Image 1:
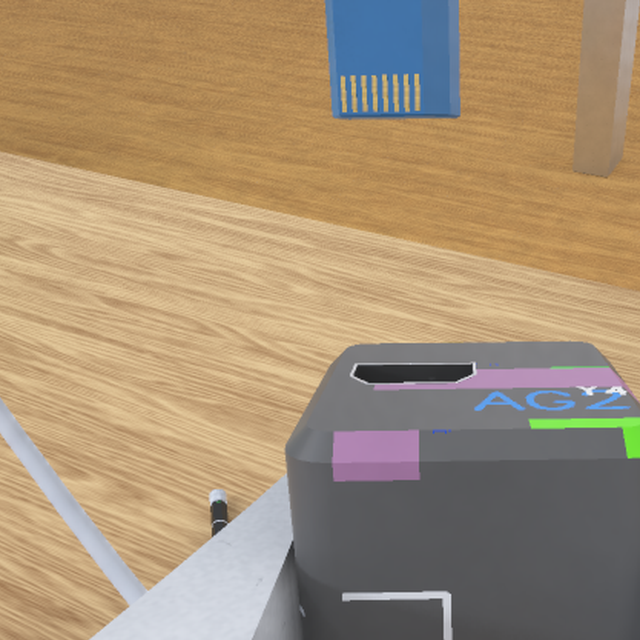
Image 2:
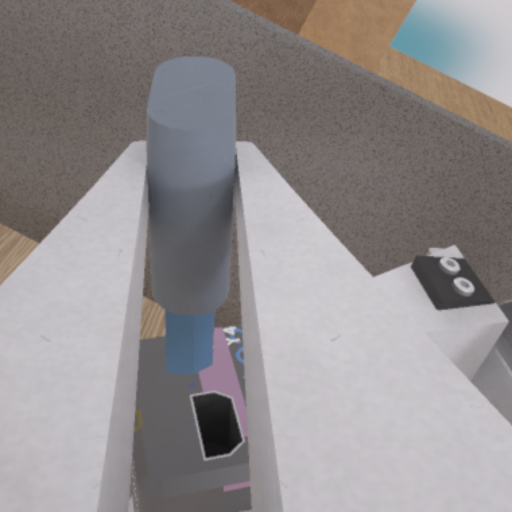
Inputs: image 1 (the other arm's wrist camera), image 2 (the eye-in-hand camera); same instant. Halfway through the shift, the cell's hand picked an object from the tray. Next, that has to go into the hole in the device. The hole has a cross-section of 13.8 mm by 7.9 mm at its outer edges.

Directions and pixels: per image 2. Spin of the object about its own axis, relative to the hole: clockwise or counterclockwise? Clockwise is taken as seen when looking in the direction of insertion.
Clockwise
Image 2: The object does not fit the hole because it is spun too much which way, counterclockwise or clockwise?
clockwise
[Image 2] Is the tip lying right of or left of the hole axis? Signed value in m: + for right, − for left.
-0.0052
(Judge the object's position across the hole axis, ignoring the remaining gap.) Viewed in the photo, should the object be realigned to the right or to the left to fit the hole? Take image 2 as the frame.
Right
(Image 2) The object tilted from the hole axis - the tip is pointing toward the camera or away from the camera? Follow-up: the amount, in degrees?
0°
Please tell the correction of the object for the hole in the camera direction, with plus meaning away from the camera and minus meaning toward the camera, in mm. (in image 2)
+2.9 mm
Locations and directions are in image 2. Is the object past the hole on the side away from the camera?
No
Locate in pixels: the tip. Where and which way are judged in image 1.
(392, 117)
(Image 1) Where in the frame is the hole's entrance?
(413, 373)
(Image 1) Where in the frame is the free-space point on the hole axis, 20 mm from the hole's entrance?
(407, 191)
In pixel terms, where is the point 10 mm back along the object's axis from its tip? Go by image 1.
(388, 15)
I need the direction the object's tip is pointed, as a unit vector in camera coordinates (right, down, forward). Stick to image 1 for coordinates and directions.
[0.01, 0.94, 0.35]
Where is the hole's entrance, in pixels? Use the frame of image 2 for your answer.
(217, 422)
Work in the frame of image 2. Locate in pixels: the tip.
(191, 342)
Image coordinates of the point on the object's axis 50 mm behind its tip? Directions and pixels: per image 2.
(193, 94)
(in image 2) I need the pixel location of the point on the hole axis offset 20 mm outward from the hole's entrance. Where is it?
(220, 356)
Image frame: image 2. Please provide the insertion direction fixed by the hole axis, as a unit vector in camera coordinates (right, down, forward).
[-0.02, 0.84, 0.55]
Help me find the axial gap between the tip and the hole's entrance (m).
0.0274 m
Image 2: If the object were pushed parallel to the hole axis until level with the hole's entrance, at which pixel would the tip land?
(191, 435)
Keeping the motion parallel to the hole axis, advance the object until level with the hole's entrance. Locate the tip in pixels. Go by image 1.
(402, 360)
